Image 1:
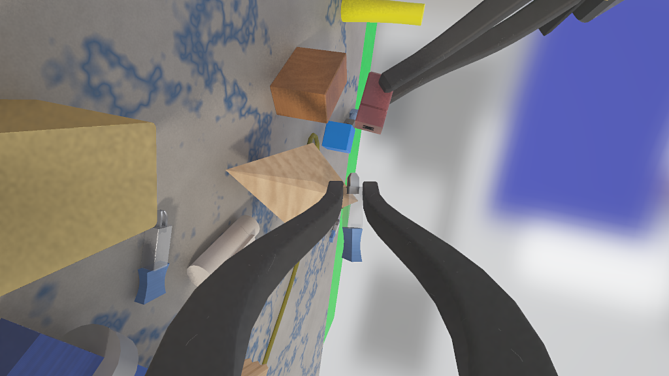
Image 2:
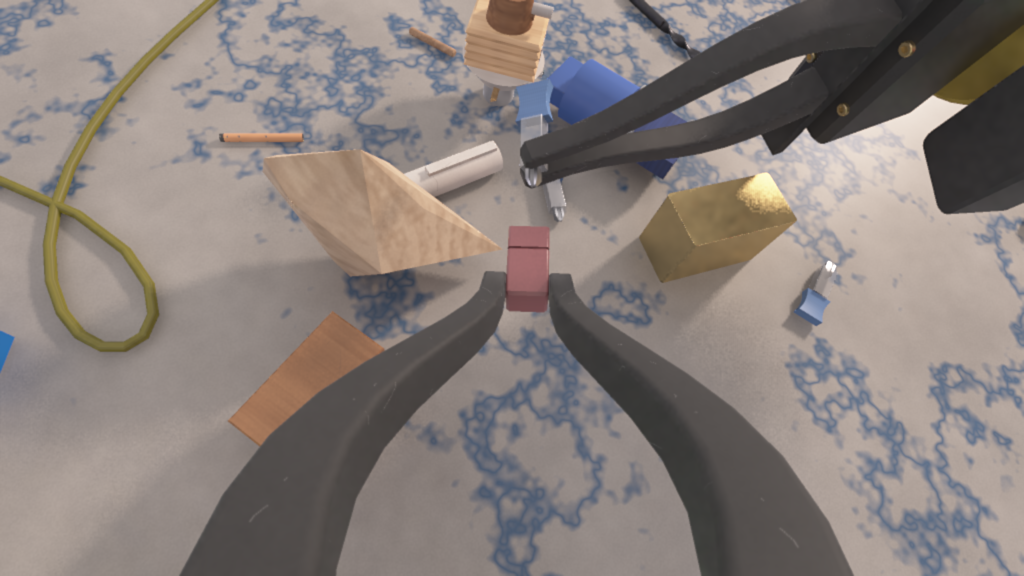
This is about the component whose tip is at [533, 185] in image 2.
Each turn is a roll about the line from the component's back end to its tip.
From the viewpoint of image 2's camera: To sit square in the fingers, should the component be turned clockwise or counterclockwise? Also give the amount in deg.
Clockwise, 22°

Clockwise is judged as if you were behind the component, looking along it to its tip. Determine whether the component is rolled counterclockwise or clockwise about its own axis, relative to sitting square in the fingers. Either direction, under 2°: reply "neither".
Clockwise

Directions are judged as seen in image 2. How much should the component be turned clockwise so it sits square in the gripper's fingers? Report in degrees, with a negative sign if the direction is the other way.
22
